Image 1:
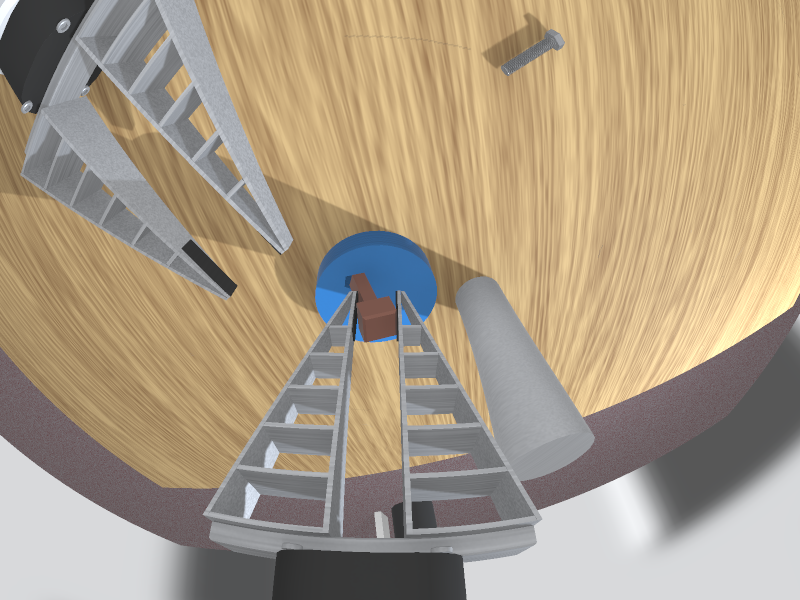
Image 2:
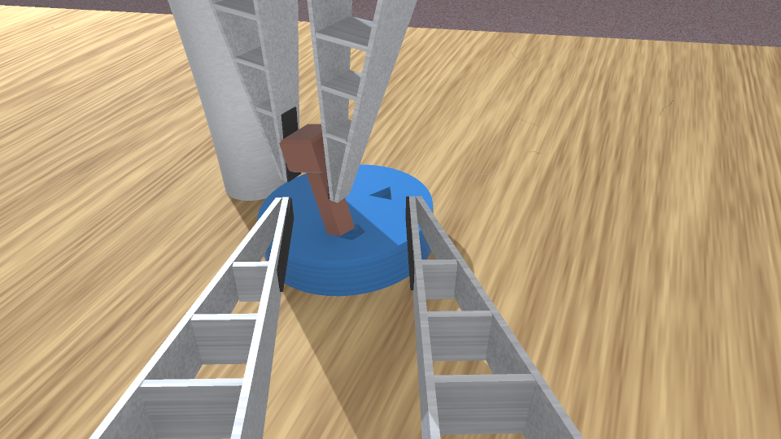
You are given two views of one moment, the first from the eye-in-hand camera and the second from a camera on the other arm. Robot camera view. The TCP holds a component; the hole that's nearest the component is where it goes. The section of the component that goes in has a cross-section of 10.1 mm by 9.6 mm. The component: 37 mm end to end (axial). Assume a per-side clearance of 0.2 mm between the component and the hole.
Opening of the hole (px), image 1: (353, 282)
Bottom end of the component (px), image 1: (358, 280)
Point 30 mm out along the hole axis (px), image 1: (355, 321)
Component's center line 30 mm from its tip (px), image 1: (375, 317)
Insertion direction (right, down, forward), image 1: [-0.12, -0.62, 0.77]
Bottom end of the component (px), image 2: (341, 228)
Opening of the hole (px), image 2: (350, 231)
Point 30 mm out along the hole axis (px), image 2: (341, 156)
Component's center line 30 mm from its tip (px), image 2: (315, 151)
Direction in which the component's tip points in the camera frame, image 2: [0.25, 0.87, 0.43]
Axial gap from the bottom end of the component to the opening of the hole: 1 mm
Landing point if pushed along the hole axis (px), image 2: (341, 231)
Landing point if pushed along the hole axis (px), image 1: (358, 279)
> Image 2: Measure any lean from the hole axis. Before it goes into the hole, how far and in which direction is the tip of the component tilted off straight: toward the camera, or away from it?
8° toward the camera
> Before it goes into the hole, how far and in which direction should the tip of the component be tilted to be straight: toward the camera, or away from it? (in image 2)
8° away from the camera
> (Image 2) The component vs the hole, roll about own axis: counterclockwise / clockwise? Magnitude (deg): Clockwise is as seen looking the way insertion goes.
Clockwise, 9°
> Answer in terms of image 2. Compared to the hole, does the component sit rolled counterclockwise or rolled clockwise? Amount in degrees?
Clockwise, 9°
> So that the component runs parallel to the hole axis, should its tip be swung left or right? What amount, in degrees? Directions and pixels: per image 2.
Left, 10°
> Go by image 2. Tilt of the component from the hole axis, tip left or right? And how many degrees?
Right, 10°
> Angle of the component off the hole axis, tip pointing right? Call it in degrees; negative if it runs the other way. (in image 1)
-13
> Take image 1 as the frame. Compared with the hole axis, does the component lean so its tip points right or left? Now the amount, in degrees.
Left, 13°
